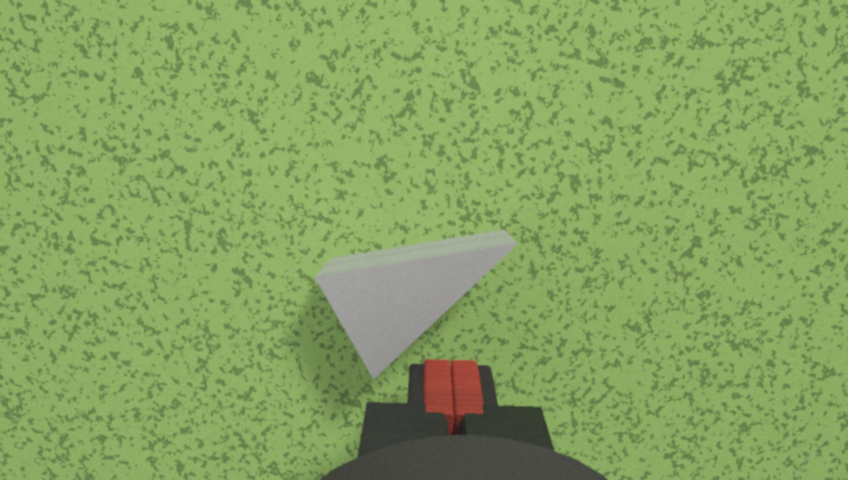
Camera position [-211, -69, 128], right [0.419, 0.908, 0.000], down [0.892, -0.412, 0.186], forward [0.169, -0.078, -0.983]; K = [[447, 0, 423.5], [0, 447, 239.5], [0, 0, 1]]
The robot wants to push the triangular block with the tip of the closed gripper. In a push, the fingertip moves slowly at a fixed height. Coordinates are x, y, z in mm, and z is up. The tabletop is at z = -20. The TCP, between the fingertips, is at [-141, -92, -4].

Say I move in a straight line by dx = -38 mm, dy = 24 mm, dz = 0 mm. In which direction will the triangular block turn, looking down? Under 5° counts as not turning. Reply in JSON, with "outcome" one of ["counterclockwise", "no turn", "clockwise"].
{"outcome": "counterclockwise"}
